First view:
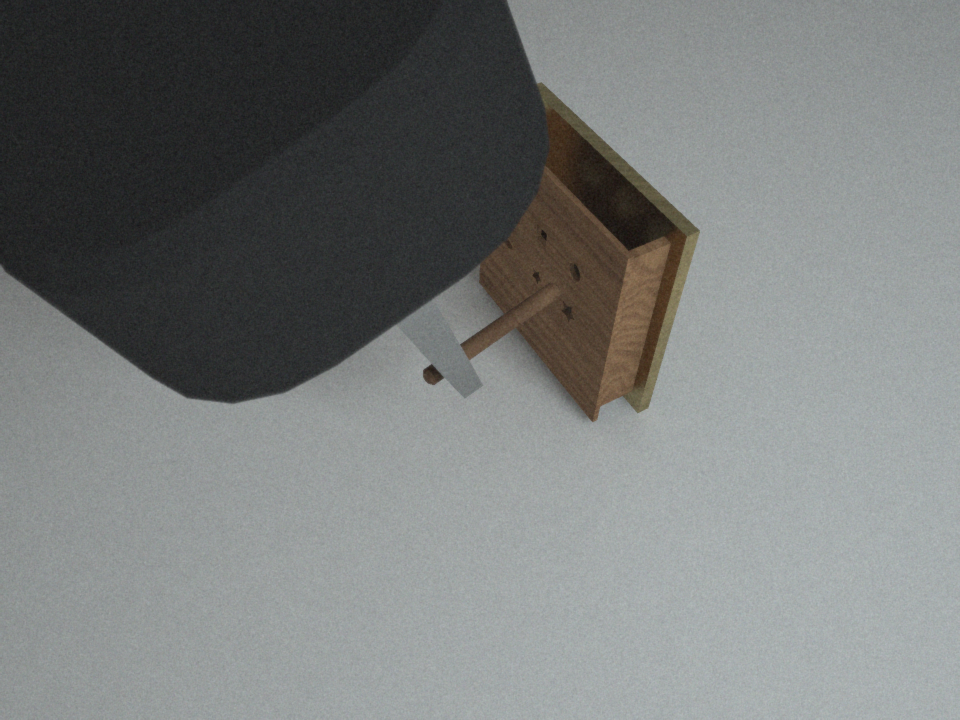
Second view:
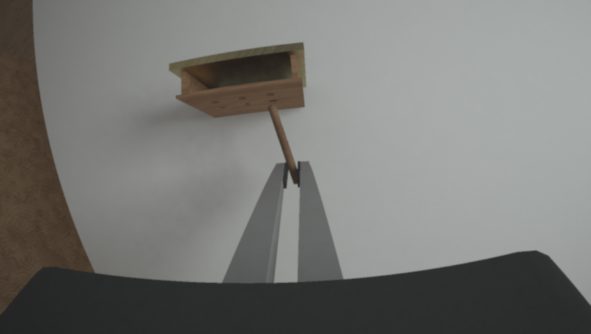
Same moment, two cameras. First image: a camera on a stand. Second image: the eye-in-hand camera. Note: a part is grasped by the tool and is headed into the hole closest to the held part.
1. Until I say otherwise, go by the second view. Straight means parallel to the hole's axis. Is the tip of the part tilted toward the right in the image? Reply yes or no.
no
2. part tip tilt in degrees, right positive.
-13
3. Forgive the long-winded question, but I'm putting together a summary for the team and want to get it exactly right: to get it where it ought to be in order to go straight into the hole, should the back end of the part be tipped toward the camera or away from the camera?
Away
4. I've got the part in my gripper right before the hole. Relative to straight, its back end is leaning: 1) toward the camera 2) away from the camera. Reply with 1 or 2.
1
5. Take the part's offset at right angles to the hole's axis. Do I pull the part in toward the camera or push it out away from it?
Pull it in toward the camera, 4.1 mm.
